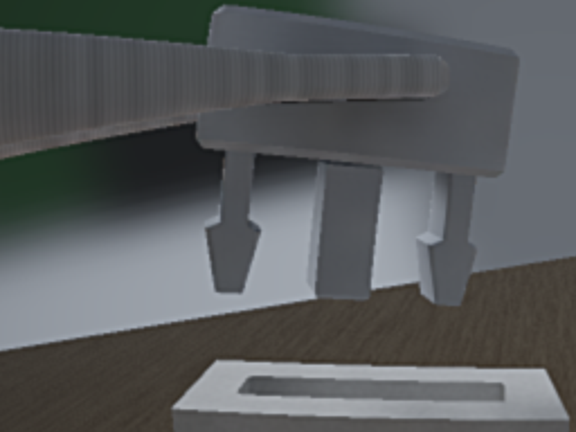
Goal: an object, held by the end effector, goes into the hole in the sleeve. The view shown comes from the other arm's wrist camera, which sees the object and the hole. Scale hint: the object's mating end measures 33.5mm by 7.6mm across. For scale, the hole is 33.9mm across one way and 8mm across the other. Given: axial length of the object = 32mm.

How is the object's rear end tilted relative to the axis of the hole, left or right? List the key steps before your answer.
Leading end at (336, 293)
30 mm back along its center line: (365, 46)
If it were straight, that would be at (344, 45)
The difference has a component of 21.4 px right
At about 8.3 px/mm, that's 21.4 / 8.3 = 2.6 mm
Its rear end leans asin(2.6 / 30) = 5° that way, so its leading end points left
So: right
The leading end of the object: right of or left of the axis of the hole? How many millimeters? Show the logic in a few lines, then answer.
Leading end at (336, 293), hole at (373, 389)
Gap along the axis ≈ 12.1 mm
Pushed straight in, it lands at (337, 387)
Its miss has a component of 35.5 px left
Scale that way ≈ 7.9 px/mm
Offset = 35.5 / 7.9 = 4.5 mm
So: 4.5 mm left
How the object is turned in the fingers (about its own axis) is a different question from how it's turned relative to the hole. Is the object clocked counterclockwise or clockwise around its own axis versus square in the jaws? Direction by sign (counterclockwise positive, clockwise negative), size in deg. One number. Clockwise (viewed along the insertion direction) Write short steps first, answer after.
Across its leading end, its midline runs from (214, 286) to (452, 299)
Square in the fingers, that would run from (217, 291) to (443, 294)
So it's rolled about 11° clockwise
So: -11
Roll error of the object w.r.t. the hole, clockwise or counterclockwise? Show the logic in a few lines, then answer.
Across its leading end, its midline runs from (214, 286) to (452, 299)
Matched to the hole, that would run from (219, 279) to (458, 306)
So it's rolled about 17° counterclockwise
So: counterclockwise
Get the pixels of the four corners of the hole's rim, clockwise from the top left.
(249, 375), (504, 382), (510, 401), (234, 394)
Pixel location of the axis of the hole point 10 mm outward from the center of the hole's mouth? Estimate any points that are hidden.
(373, 311)
